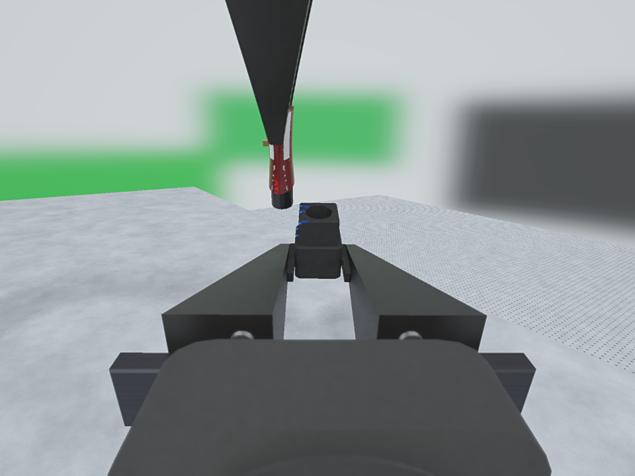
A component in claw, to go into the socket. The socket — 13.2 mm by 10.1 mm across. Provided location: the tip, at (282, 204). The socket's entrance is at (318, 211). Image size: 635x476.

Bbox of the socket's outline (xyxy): [305, 204, 331, 218]
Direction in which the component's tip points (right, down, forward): [-0.02, 0.89, 0.46]
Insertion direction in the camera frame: [-0.02, 0.89, 0.46]
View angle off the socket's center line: 67°

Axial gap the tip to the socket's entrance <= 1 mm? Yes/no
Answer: Yes
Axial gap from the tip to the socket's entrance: 0.0002 m
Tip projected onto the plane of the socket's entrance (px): (282, 204)
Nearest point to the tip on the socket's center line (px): (318, 210)

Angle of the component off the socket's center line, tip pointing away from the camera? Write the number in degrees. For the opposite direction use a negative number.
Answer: 0

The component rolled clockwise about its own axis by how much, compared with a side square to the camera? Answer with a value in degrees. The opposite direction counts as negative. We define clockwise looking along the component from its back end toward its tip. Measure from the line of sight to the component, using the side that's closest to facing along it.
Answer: 5

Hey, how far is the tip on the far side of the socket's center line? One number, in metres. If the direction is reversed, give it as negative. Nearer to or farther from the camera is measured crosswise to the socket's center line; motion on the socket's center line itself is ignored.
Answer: 0.0068

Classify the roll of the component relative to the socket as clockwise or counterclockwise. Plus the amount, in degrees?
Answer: 0°
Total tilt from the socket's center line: 0°
